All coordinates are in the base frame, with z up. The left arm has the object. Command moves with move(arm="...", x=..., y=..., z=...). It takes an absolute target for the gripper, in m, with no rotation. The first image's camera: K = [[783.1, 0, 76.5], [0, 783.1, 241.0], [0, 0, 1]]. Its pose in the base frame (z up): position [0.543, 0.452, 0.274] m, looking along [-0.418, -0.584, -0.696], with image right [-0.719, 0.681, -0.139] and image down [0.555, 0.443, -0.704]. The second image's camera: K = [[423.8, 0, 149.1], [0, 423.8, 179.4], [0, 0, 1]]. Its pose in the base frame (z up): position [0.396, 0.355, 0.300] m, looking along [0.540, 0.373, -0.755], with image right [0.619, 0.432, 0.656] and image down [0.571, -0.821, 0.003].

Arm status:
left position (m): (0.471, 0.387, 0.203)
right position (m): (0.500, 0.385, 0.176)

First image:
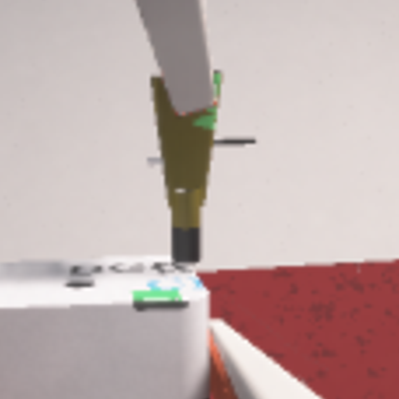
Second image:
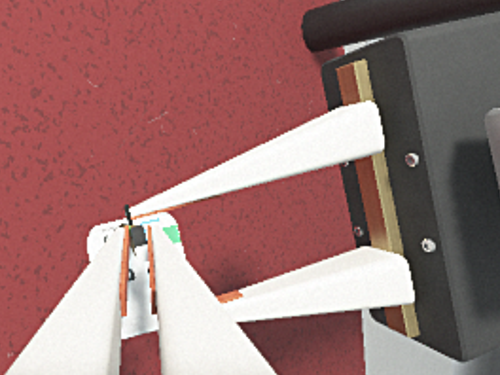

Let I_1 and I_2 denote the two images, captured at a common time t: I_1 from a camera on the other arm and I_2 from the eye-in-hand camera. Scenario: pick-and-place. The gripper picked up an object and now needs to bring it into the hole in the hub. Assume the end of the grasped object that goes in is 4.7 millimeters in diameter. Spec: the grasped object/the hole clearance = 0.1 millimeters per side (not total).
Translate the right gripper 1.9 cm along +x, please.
move(arm="right", x=0.519, y=0.385, z=0.176)

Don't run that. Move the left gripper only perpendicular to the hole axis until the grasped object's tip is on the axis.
move(arm="left", x=0.487, y=0.380, z=0.209)
